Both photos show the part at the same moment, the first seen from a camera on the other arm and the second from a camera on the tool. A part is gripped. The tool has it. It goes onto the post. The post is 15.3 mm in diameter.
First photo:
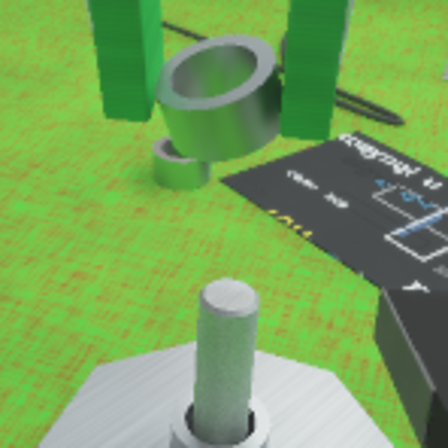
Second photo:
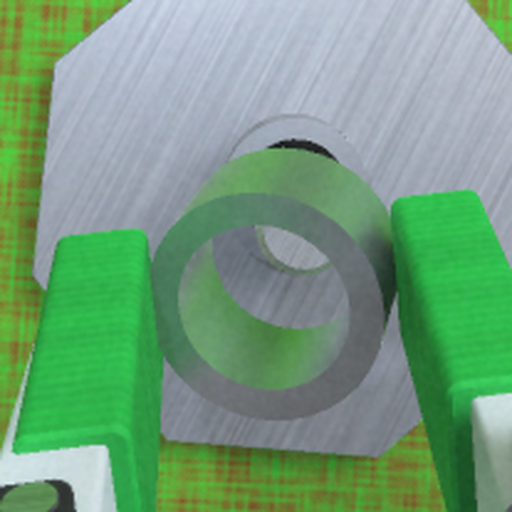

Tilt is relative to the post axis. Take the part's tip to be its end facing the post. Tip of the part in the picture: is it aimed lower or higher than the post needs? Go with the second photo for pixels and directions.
higher
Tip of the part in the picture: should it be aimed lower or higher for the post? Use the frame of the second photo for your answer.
lower
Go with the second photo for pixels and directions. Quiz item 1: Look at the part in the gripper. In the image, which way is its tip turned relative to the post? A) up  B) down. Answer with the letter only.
A
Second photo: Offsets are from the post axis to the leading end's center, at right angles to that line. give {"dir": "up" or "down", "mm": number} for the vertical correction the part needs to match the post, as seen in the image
{"dir": "down", "mm": 3.5}
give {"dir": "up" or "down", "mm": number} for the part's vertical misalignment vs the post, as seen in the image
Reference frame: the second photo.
{"dir": "up", "mm": 3.5}
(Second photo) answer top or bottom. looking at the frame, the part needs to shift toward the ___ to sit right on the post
bottom
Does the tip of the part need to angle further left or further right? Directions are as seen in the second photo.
Further left
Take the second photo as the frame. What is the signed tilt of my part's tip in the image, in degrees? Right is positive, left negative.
14°
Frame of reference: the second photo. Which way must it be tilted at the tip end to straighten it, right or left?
left
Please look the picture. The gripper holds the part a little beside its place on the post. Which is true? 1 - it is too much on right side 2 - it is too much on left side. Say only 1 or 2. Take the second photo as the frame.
2
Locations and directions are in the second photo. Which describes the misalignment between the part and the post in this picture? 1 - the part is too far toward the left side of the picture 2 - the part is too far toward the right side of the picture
1
